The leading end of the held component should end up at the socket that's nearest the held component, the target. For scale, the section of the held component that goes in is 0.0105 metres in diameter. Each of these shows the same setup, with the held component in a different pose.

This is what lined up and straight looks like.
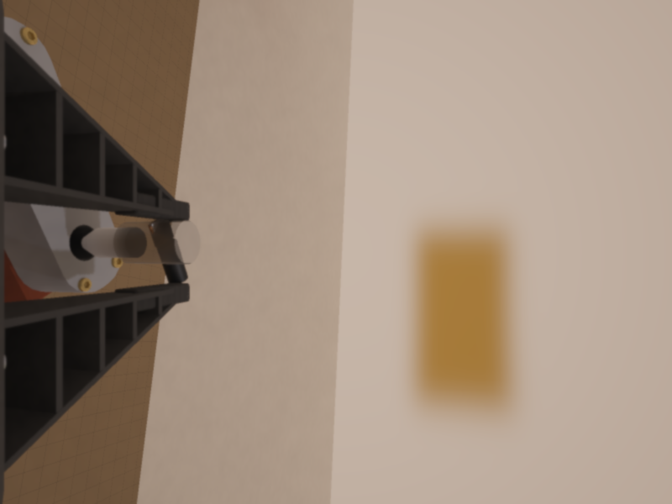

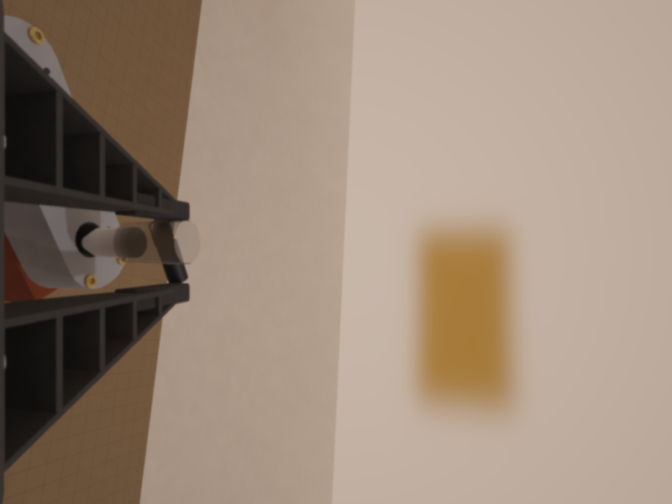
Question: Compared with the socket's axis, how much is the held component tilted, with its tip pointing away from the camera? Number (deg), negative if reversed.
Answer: 0
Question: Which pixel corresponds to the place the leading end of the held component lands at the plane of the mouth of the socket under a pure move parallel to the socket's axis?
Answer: (85, 242)
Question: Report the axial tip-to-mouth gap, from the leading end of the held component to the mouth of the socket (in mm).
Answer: 1

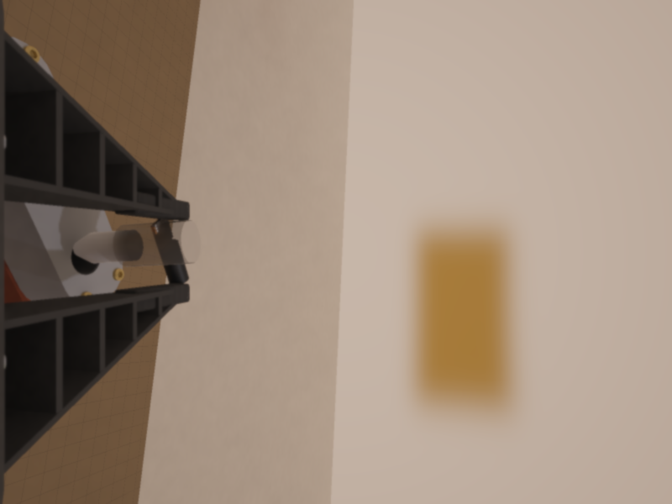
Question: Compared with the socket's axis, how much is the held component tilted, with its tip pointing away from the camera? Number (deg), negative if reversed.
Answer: -8
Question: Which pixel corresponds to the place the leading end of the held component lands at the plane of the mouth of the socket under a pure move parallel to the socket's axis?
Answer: (72, 248)
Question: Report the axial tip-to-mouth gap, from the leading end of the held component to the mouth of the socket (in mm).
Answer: 3

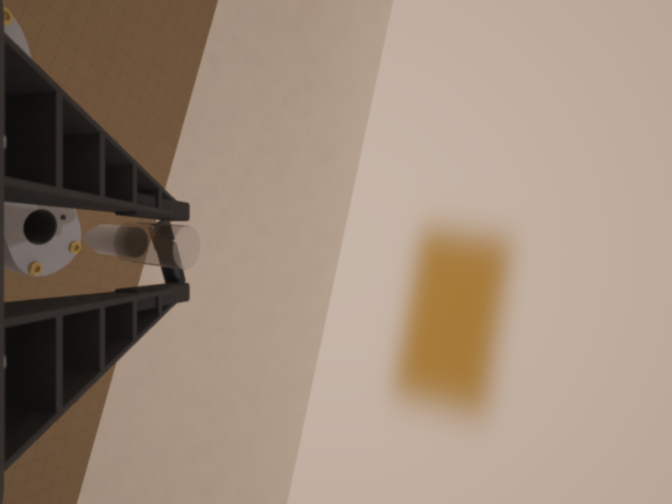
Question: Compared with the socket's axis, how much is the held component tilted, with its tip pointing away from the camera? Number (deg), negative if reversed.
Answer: 2
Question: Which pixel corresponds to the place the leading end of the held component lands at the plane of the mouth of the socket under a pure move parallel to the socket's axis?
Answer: (53, 230)
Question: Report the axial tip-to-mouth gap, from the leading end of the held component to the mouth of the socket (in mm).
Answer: 16
